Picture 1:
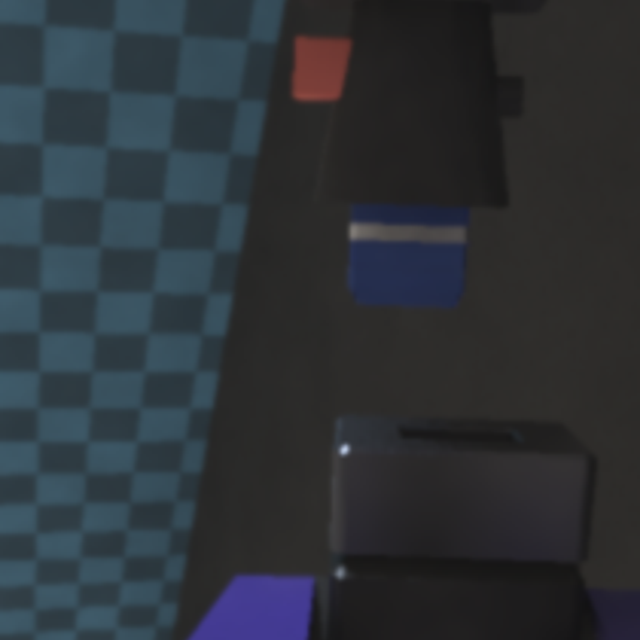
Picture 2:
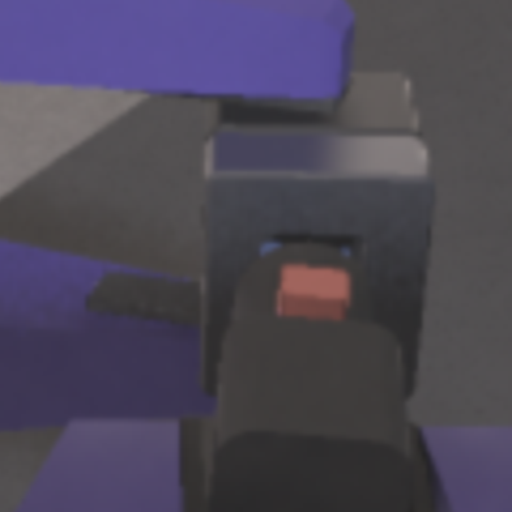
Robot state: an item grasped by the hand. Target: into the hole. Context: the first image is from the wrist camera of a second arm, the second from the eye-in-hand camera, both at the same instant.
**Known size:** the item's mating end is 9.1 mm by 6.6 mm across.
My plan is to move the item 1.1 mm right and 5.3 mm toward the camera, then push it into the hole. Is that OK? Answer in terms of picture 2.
No. That move goes the wrong way. Swing the item's tail end 2 deg right, pivoting on its tip. Twist it 3 deg counterclockwise, as seen from its tail end. Shift the item 1.1 mm right and 5.3 mm away from the camera. Then push it straight in.
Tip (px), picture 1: [406, 302]
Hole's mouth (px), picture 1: [458, 433]
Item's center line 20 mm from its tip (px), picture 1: [420, 32]
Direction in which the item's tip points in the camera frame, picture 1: [-0.03, 0.94, 0.33]
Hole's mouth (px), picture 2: [313, 292]
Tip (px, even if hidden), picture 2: [299, 293]
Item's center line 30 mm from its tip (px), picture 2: [300, 506]
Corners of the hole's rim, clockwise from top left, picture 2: [271, 236], [362, 238], [354, 345], [266, 343]
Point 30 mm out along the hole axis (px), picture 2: [332, 484]
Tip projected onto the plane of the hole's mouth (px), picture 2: [294, 235]
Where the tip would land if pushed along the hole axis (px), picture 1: [399, 434]
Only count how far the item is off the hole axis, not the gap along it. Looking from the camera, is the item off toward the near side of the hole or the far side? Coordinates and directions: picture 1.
Near side
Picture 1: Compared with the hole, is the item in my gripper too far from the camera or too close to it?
It's too close to the camera.
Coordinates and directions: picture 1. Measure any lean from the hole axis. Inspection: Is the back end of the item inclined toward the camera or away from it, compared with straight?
The back end is inclined 2° toward the camera.
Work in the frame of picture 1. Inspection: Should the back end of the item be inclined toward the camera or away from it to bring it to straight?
The back end should be inclined 2° away from the camera.
